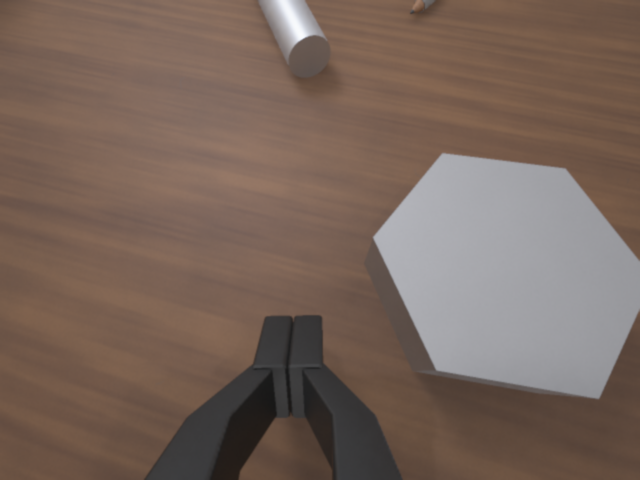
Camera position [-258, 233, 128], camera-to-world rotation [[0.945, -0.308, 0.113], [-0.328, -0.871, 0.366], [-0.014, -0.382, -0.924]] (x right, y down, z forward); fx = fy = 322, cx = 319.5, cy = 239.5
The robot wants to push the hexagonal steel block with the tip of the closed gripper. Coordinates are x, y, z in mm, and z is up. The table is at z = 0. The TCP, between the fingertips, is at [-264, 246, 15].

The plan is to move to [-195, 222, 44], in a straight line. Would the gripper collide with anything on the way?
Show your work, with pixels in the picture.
Path of the gripper's tip: [294, 339] to [574, 327]
Height above the table: 15 mm to 44 mm
After 31 mm, a finger hits the hexagonal steel block at [418, 331].
Answer: Yes

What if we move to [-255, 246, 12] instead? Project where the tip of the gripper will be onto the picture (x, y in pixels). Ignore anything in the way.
[319, 331]

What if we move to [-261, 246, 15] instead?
[304, 335]

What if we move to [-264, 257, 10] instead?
[287, 312]
